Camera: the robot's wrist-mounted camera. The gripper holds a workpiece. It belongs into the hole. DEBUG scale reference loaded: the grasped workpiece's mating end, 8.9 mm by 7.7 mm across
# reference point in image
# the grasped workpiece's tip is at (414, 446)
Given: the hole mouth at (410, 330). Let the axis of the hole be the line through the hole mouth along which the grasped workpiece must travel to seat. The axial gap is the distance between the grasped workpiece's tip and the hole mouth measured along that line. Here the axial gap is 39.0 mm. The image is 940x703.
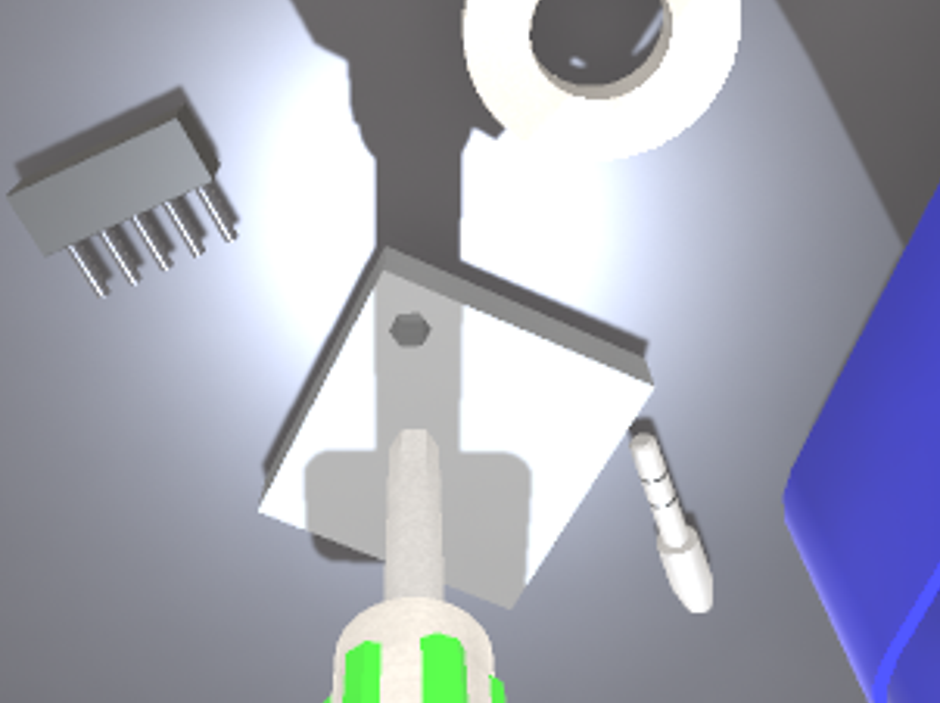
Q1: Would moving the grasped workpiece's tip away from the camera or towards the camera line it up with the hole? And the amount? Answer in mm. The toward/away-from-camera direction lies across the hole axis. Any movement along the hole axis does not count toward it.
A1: Towards, 1 mm
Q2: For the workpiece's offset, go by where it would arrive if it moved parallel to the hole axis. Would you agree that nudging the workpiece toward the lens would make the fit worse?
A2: No
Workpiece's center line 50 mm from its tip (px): (414, 669)
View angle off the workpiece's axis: 36°
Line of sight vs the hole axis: 30°
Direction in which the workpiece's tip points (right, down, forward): [0.00, -0.35, 0.93]
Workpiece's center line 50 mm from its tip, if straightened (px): (409, 667)
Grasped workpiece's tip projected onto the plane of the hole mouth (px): (416, 335)
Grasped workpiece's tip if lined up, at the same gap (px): (406, 439)
